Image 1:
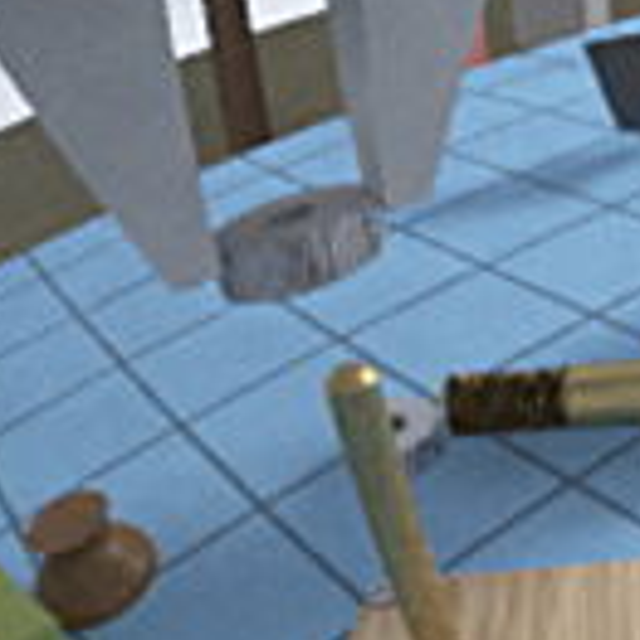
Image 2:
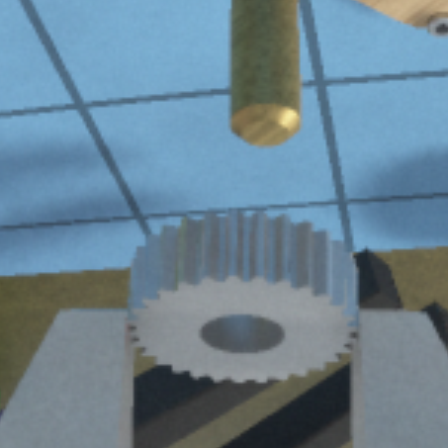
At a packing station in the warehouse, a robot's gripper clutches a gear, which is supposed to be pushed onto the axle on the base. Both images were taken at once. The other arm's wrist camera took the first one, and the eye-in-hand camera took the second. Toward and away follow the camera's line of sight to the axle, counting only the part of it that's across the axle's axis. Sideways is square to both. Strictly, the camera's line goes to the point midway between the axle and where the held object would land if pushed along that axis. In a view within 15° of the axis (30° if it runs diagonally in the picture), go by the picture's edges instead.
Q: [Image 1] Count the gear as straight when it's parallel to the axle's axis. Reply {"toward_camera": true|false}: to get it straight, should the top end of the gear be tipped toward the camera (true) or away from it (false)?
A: {"toward_camera": true}
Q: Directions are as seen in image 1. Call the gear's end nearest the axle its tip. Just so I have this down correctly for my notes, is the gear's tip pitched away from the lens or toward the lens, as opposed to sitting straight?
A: Toward
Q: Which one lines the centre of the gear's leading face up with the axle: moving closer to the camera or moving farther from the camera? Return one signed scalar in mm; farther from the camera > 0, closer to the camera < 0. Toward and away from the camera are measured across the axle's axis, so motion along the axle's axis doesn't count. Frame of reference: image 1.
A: 0
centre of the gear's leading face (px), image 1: (303, 266)
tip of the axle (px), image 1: (347, 370)
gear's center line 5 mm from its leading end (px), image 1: (294, 234)
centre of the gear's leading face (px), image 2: (243, 272)
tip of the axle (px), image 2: (265, 134)
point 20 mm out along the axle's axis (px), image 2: (266, 283)
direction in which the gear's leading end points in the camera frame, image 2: [0.03, -0.86, 0.52]
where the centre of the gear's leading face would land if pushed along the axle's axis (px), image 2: (244, 133)
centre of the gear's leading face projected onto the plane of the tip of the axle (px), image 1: (332, 376)
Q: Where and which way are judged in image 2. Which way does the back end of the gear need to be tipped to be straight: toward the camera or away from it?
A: The back end needs to be tipped away from the camera.
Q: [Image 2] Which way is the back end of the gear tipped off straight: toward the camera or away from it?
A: The back end is tipped toward the camera.
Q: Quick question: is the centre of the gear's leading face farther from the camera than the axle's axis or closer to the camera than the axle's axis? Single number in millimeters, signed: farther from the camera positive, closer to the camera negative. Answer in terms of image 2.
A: 0
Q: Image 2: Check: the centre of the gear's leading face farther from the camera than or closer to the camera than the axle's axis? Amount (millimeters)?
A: 0 mm
